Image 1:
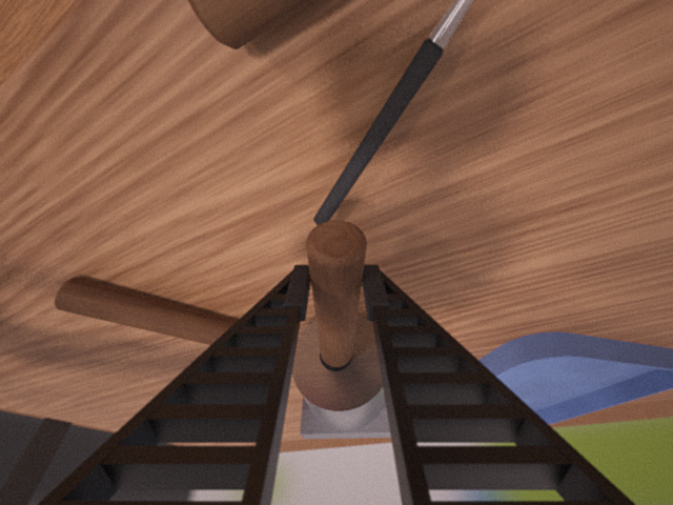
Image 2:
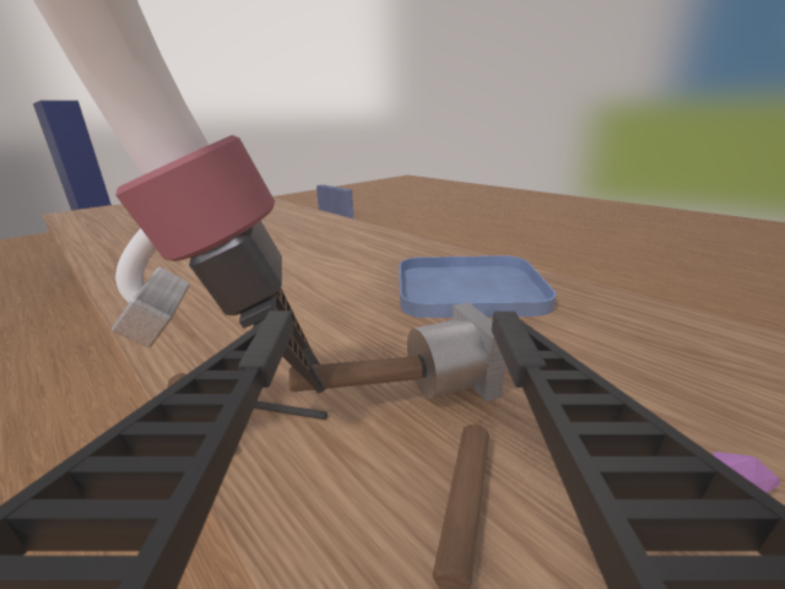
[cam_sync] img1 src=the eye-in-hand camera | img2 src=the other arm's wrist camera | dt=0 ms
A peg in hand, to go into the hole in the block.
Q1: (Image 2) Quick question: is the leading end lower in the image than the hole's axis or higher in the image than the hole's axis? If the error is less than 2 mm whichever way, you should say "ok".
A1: ok

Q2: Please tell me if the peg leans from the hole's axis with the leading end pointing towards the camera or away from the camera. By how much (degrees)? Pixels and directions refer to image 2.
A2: 2 degrees towards

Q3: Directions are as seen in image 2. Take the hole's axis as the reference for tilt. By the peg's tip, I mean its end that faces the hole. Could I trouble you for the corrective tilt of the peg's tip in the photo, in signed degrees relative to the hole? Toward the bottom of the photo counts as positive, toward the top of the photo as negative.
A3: -8°

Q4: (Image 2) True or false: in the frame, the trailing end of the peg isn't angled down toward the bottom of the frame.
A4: True

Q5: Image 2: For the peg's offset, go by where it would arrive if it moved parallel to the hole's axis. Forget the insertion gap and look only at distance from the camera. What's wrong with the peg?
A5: Too far from the camera.
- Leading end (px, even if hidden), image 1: x=336, y=351
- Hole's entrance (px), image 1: x=336, y=354
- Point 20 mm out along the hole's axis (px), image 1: x=332, y=339
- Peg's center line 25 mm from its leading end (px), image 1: x=336, y=335
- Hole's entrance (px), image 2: x=421, y=366
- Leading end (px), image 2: x=420, y=367
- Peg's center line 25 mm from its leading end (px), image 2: x=391, y=370
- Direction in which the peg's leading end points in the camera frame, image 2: [0.97, -0.04, 0.26]
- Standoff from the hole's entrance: 1.2 mm
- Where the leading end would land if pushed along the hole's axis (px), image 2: x=421, y=367
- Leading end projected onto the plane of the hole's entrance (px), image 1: x=336, y=352
